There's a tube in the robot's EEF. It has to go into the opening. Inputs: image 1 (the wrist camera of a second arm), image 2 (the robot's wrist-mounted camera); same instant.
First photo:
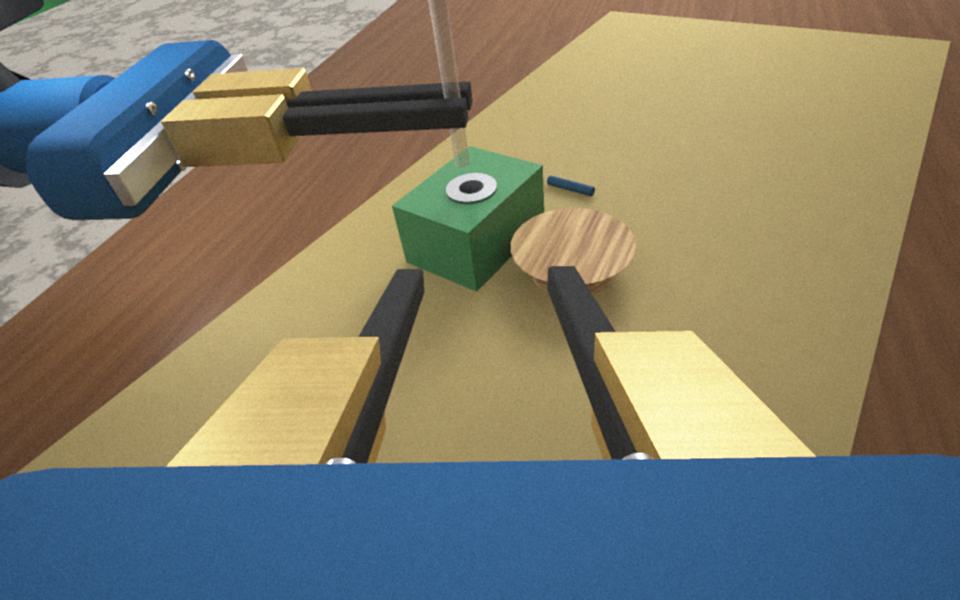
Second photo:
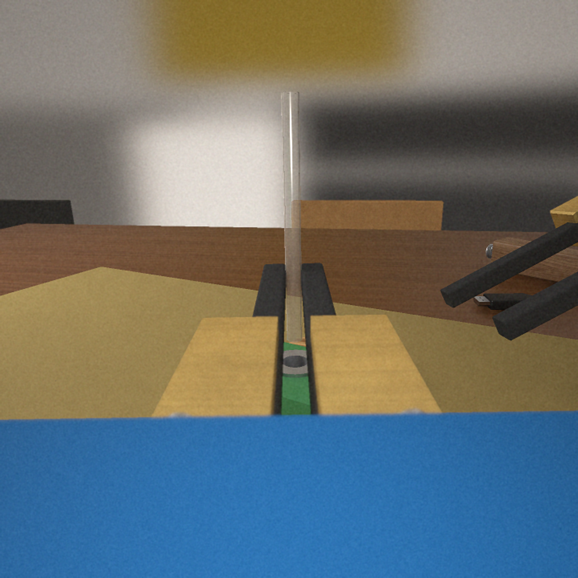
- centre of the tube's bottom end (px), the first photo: [462, 163]
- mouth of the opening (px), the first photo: [471, 186]
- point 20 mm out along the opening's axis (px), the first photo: [465, 148]
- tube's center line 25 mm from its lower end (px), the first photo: [454, 111]
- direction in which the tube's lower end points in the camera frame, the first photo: [0.11, 0.72, 0.68]
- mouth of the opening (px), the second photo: [295, 361]
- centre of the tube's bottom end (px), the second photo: [294, 339]
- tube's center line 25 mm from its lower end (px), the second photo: [293, 285]
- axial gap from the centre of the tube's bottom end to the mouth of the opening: 12.2 mm
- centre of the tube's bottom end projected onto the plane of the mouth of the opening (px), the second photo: [295, 363]
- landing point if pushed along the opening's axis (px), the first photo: [465, 186]
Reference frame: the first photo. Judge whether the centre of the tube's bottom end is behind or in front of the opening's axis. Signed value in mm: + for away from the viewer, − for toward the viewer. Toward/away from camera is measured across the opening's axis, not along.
0.6
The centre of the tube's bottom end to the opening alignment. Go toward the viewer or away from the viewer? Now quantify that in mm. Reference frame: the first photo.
0.6 mm toward
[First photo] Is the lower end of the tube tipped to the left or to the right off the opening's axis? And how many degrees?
0°
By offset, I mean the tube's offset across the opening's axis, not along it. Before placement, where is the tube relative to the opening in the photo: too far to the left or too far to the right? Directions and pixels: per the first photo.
It's too far to the left.
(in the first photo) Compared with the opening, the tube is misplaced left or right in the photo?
Left
